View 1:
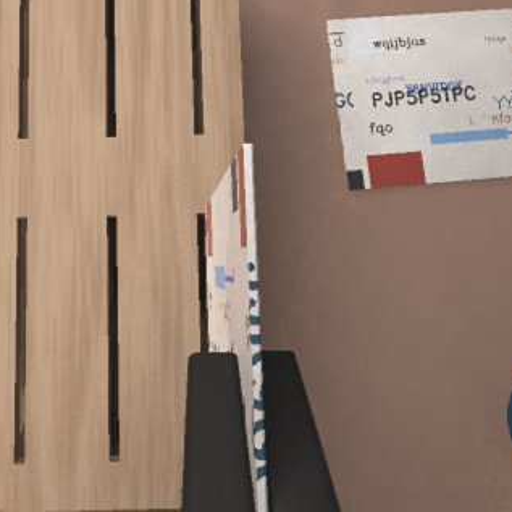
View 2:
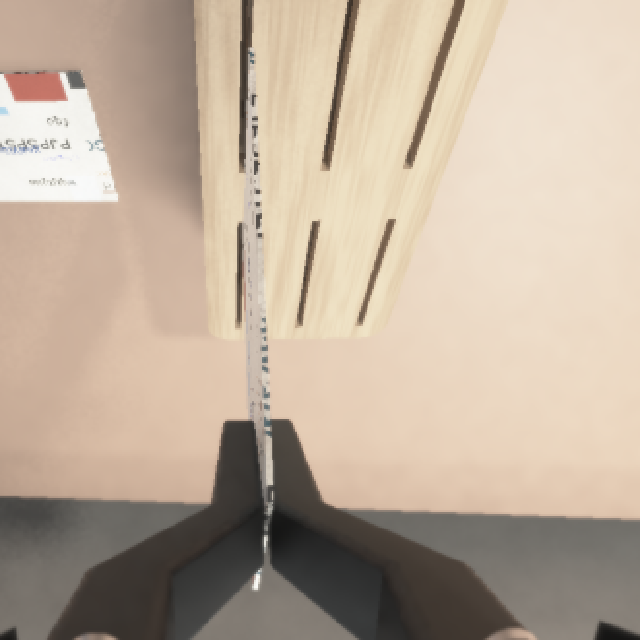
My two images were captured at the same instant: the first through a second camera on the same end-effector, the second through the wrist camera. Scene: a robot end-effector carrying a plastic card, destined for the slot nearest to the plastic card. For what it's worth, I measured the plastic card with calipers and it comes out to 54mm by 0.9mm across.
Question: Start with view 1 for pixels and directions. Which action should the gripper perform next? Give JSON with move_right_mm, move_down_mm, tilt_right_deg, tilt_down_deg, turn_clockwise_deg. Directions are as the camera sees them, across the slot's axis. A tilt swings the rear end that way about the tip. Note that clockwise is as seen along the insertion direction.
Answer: {"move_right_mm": -0.1, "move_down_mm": 0.1, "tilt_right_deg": 0, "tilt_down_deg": 0, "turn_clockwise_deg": 0}
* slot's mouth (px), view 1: [205, 333]
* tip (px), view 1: [211, 341]
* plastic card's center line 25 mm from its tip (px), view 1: [218, 355]
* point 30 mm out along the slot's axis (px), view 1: [212, 345]
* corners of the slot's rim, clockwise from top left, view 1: [196, 213], [206, 213], [214, 459], [203, 459]
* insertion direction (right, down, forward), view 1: [0.00, 0.18, 0.98]
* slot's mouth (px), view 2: [245, 80]
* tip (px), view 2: [247, 162]
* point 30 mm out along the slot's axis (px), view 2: [249, 184]
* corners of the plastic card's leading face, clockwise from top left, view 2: [249, 54], [254, 54], [246, 242], [243, 242]
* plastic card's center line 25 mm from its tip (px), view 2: [251, 258]
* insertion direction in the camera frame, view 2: [-0.01, -0.93, 0.37]
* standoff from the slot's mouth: 2.40 cm
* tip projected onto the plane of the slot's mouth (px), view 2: [244, 80]
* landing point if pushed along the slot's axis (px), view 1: [205, 332]
